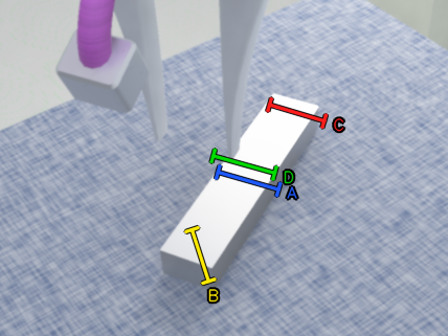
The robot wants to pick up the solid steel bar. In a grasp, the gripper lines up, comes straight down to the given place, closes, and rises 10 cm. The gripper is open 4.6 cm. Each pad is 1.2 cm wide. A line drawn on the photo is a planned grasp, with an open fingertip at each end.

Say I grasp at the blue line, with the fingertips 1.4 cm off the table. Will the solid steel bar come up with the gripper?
Yes
